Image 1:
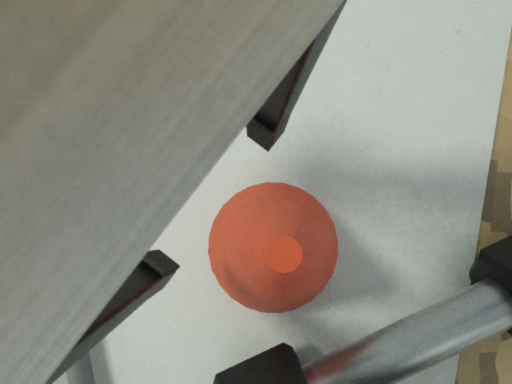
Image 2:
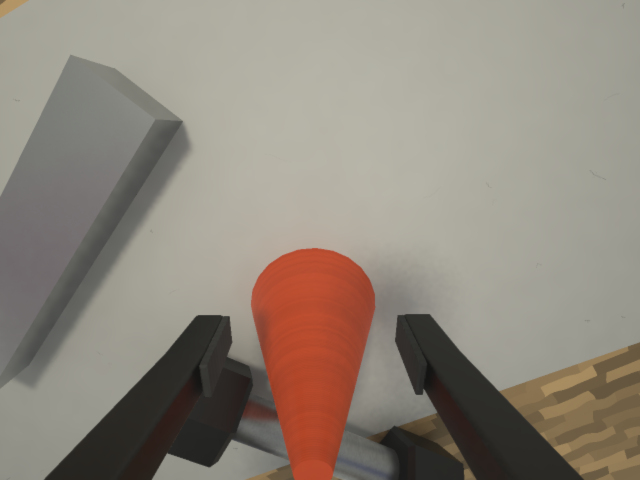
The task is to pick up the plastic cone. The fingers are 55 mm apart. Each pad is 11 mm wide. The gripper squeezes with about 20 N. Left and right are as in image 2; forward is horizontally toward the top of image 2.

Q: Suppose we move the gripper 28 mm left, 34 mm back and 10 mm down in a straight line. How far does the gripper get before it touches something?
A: About 25 mm
